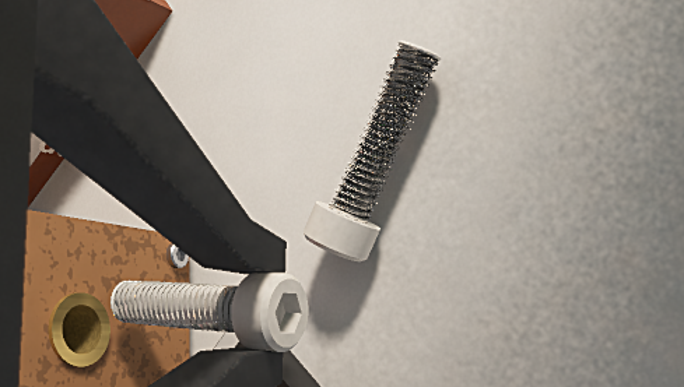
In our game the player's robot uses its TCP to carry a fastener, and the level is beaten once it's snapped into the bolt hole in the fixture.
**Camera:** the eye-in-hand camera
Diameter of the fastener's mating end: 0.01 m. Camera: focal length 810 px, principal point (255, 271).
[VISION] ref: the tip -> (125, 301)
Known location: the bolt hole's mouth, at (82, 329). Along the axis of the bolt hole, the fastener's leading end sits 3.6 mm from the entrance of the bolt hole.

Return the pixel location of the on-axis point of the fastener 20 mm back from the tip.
(189, 306)

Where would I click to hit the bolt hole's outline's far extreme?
(101, 328)

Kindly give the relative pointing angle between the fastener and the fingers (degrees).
71

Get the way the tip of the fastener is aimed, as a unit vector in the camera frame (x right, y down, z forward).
[-0.78, -0.03, 0.62]

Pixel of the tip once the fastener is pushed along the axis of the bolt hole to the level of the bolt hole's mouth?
(115, 302)

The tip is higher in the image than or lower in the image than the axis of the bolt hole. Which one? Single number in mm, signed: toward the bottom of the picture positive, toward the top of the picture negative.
-5.7

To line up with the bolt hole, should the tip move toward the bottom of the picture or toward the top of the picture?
Down

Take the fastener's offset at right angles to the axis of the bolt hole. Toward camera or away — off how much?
10.3 mm away from the camera.

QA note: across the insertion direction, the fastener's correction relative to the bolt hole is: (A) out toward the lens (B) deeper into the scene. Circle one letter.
A

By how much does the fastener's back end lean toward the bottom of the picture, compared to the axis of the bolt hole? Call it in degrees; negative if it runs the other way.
6

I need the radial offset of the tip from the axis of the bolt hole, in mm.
11.7
